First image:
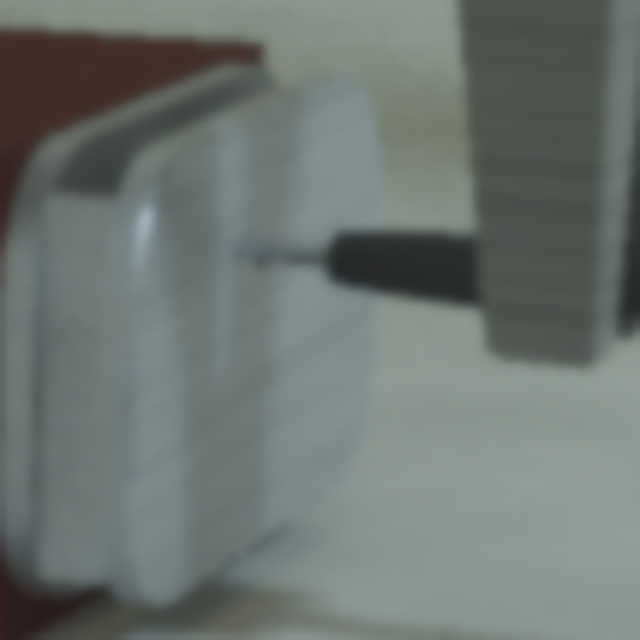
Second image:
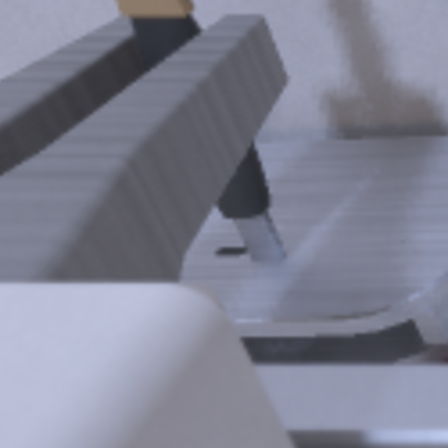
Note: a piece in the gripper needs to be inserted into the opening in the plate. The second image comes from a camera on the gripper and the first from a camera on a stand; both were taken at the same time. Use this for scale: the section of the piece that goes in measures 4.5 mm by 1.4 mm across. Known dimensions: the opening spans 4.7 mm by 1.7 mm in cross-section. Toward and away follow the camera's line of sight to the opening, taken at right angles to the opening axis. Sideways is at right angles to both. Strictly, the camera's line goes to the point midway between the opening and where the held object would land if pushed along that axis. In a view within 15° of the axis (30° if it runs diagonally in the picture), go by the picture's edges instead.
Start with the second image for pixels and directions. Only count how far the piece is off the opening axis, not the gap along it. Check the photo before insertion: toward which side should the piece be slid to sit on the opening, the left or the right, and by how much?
The left, 3.2 mm
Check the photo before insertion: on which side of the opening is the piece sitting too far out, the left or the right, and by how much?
The right, 3.2 mm
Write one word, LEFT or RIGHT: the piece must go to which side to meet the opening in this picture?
LEFT
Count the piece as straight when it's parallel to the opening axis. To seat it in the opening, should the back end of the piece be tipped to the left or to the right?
left
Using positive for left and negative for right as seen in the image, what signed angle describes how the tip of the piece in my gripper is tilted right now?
3.5°
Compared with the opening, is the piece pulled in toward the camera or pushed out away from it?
Pulled in
